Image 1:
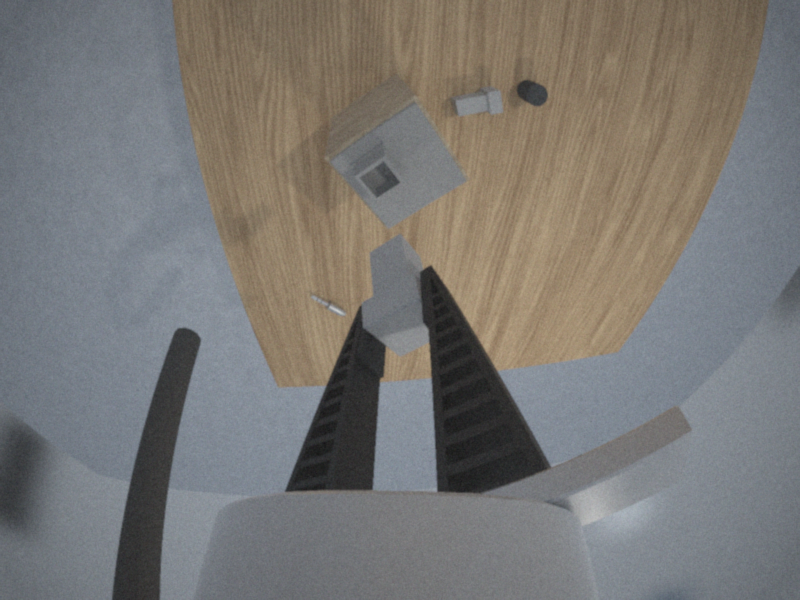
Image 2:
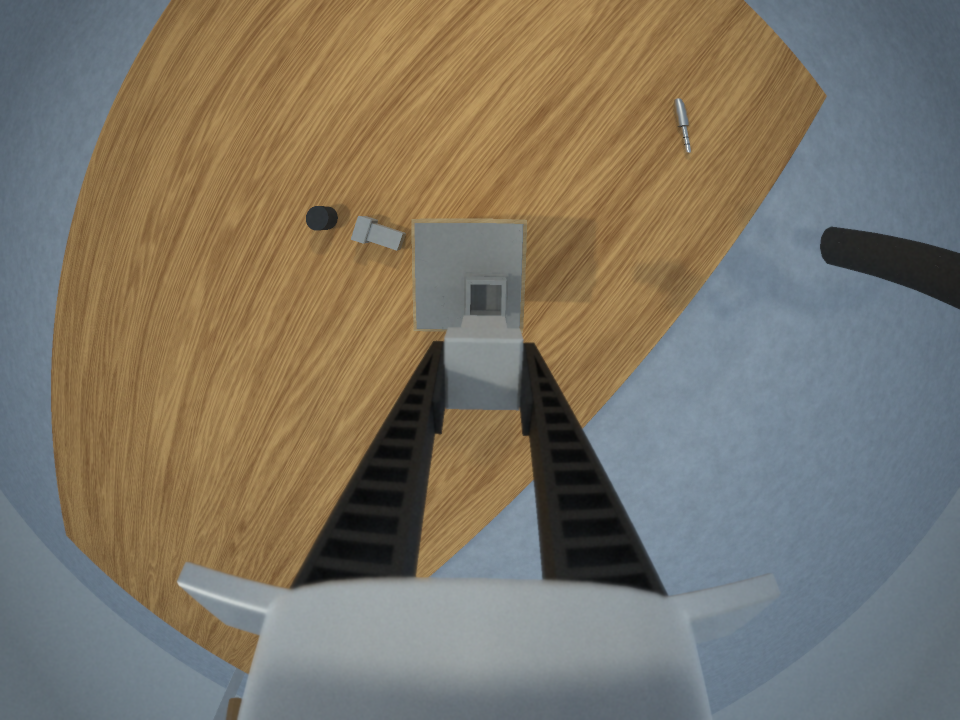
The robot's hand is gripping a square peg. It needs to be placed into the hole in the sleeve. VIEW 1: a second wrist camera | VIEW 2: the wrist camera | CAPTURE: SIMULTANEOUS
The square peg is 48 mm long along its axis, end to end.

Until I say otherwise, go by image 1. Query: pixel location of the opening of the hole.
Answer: [380, 180]
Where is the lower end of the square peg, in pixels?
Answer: [395, 254]
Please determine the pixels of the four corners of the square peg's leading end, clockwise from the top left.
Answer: [369, 252], [400, 233], [420, 257], [390, 274]
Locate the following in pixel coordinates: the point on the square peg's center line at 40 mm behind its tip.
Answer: [406, 316]
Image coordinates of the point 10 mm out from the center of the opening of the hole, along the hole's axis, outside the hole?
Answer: [381, 186]
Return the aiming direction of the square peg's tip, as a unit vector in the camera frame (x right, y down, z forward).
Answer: [-0.12, -0.70, 0.70]
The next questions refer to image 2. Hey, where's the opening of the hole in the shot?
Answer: [485, 300]
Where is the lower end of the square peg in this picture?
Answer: [483, 335]
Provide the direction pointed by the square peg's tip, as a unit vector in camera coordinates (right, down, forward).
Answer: [0.01, -0.33, 0.94]
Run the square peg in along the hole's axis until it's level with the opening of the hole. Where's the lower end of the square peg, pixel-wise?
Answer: [484, 299]
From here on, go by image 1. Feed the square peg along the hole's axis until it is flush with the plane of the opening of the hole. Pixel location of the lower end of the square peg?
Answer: [381, 179]
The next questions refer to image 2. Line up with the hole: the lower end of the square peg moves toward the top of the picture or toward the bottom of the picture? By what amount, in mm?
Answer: Down, 0.3 mm
